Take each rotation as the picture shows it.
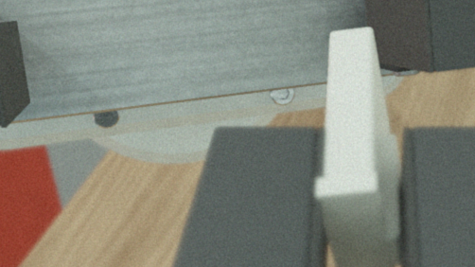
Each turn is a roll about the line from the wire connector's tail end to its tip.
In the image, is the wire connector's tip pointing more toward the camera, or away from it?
away
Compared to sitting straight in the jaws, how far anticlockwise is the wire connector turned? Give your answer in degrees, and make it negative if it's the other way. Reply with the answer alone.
8
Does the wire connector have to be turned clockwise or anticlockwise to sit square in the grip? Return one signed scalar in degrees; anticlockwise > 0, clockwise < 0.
-8
